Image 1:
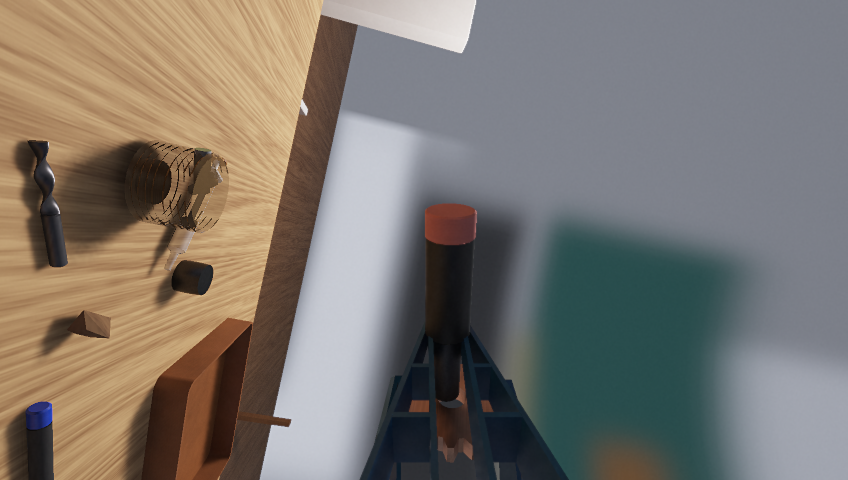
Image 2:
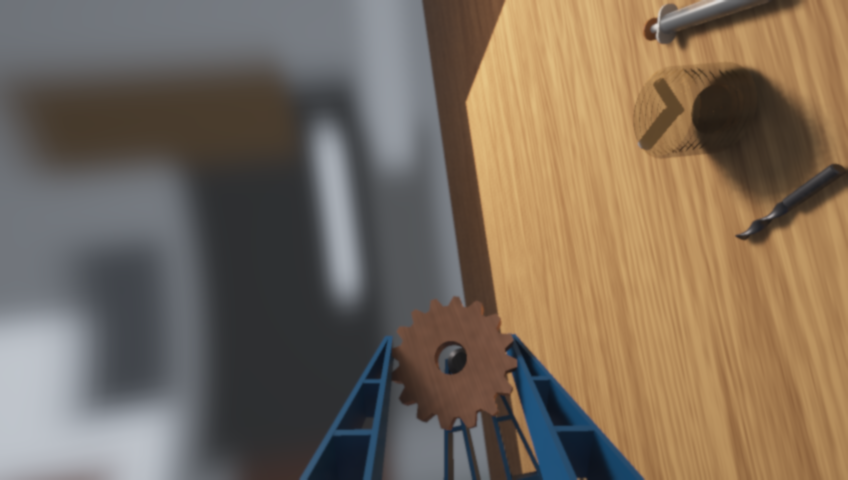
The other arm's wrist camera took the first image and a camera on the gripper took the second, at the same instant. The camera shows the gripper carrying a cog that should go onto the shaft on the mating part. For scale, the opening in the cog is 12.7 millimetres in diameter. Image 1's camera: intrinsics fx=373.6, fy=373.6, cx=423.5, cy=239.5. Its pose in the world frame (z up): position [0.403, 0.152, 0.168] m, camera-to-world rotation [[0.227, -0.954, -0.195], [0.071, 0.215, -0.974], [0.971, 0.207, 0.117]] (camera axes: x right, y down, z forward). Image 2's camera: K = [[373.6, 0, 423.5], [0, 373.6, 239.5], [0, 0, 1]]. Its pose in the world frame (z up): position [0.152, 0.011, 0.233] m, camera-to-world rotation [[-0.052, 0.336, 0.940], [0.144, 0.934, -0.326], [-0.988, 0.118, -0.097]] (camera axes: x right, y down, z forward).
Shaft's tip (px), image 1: x=445, y=394
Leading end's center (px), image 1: x=451, y=396
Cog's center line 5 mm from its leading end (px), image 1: x=451, y=404
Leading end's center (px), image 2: x=453, y=361
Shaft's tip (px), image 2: x=461, y=361
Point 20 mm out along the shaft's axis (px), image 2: x=454, y=353
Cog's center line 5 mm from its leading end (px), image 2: x=451, y=359
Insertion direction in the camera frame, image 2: [0.20, 0.44, 0.88]
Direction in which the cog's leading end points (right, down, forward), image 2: [0.22, 0.47, 0.85]
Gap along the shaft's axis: 1.3 mm
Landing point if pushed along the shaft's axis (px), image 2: x=454, y=362
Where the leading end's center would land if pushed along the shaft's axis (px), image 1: x=451, y=393
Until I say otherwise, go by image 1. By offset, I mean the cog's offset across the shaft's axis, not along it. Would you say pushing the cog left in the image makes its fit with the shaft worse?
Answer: No
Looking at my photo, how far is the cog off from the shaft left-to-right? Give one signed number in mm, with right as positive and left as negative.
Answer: +2.7 mm
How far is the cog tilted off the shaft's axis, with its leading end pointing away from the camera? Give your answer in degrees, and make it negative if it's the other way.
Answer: -3
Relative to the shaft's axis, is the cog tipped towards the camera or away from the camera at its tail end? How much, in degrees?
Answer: 3° away
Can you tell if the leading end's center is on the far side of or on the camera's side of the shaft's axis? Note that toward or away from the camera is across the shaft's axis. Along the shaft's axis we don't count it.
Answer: Far side
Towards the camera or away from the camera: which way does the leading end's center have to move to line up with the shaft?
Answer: Towards
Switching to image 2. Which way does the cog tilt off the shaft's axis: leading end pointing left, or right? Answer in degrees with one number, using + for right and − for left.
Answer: 1
